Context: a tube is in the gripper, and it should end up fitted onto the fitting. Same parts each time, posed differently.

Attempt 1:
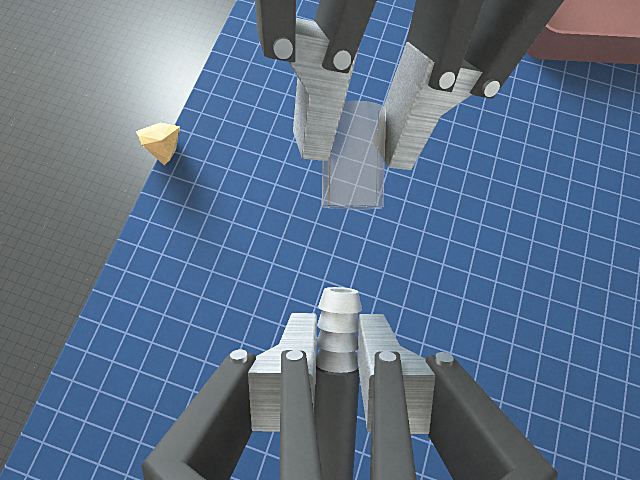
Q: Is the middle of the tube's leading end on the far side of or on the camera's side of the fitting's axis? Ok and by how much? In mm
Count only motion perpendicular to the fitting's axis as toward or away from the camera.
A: camera's side, 5.5 mm
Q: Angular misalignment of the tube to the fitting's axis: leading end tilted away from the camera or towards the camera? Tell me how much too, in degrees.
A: towards, 1.1°
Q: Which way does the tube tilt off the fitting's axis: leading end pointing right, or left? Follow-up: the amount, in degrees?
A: right, 2.2°
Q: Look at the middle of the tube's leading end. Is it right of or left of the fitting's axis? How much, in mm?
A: right, 2.0 mm
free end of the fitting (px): [341, 290]
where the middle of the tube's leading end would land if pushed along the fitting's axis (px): [346, 293]

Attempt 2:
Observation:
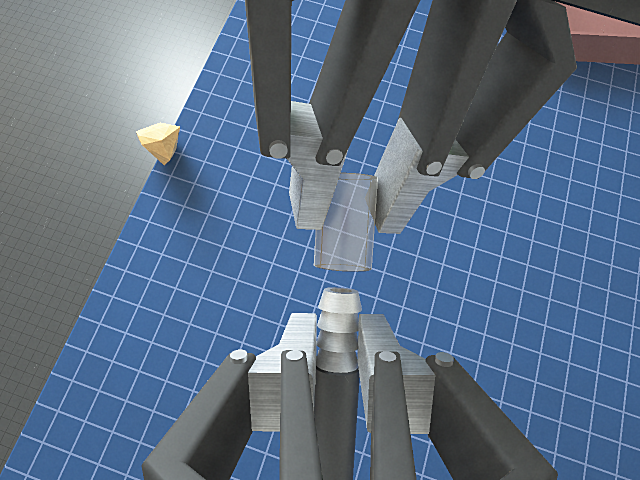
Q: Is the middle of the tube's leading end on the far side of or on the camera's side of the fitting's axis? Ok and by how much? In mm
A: 0.0 mm
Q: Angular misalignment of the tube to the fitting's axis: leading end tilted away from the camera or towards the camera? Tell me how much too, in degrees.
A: 0.0°
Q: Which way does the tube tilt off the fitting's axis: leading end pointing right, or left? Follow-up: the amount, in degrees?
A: 0.0°
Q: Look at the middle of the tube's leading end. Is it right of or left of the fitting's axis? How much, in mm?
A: 0.0 mm
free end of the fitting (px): [341, 290]
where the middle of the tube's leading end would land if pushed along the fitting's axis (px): [341, 290]

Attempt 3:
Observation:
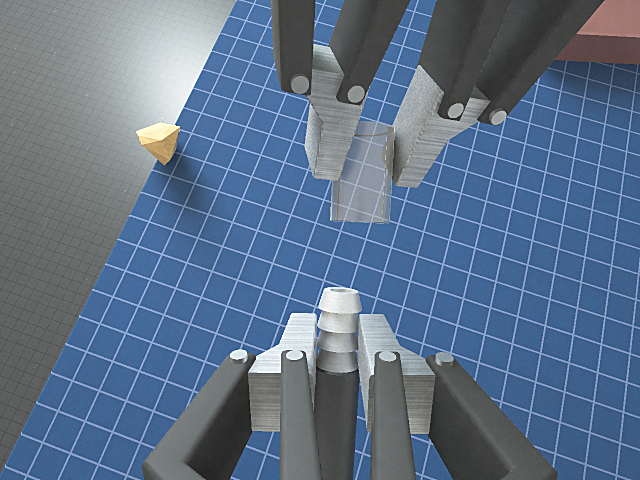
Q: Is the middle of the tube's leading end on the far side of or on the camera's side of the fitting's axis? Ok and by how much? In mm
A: camera's side, 0.5 mm
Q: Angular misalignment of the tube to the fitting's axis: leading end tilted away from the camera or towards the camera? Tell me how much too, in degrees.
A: towards, 0.5°
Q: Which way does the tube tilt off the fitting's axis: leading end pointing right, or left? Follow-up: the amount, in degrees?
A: right, 0.7°
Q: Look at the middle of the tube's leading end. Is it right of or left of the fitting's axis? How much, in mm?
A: right, 4.9 mm
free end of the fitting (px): [341, 290]
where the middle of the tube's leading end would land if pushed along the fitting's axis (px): [355, 291]

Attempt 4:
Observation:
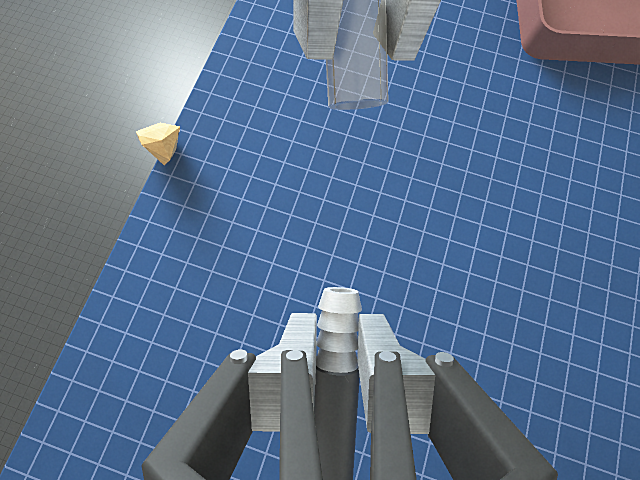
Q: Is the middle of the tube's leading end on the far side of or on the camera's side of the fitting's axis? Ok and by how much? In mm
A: far side, 0.3 mm
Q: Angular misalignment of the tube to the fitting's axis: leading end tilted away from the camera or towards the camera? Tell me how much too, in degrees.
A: away, 8.9°
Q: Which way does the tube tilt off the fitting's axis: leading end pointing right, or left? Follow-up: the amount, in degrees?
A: right, 6.3°
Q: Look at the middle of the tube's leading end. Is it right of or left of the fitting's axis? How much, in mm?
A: right, 1.9 mm
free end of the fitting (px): [341, 290]
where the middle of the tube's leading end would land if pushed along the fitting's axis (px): [346, 290]
